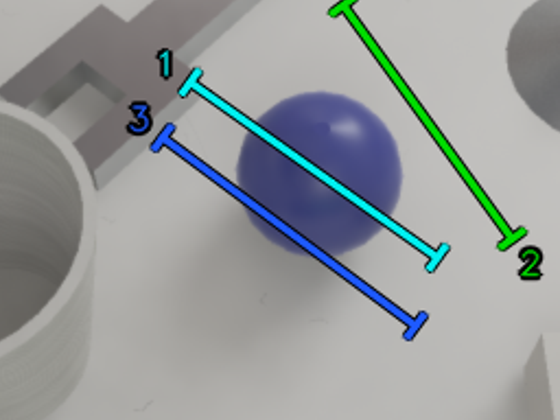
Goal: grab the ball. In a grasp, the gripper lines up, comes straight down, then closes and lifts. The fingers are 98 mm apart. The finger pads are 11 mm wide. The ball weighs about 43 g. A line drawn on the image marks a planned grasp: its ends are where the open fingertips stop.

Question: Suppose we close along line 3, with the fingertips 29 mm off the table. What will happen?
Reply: A finger catches its edge, and pushes it aside.
